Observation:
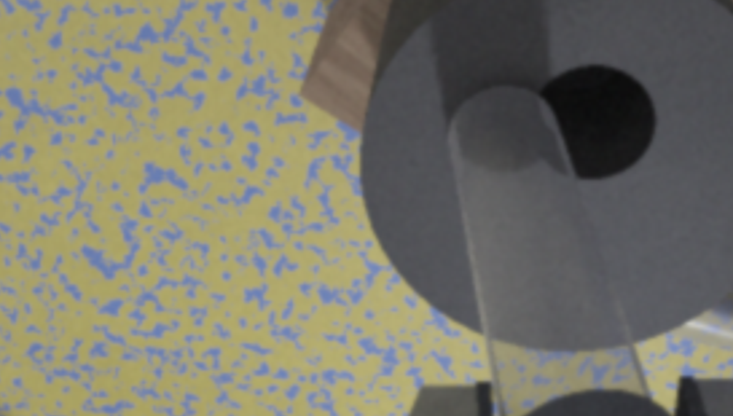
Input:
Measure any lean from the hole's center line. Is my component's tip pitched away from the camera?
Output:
No.

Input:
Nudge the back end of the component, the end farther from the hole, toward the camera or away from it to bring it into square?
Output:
Toward the camera

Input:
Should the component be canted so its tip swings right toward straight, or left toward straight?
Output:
Right

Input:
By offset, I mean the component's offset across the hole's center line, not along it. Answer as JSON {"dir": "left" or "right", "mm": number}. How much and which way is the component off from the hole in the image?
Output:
{"dir": "left", "mm": 17}

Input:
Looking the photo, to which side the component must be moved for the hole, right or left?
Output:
Right
